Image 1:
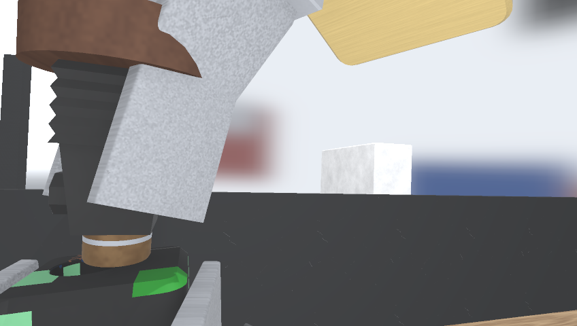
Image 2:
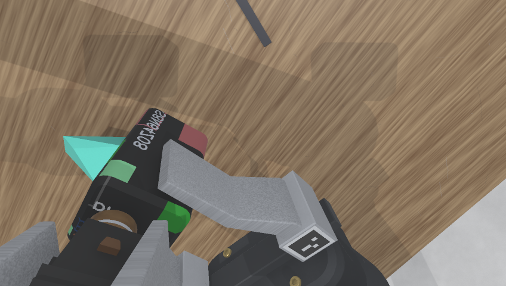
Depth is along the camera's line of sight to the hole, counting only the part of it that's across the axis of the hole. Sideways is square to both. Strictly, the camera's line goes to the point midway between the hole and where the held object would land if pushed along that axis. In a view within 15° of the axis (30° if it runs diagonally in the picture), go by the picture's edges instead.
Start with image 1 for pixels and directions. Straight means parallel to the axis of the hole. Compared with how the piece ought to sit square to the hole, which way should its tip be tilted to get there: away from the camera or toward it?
Toward it

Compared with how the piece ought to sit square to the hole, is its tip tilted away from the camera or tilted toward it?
Away from the camera

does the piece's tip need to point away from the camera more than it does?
no

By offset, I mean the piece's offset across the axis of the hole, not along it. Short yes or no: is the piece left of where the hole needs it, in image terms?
No

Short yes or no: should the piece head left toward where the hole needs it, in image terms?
Yes

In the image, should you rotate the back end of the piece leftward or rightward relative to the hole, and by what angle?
Leftward, 4°

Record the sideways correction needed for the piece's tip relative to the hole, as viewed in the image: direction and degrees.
Right, 4°
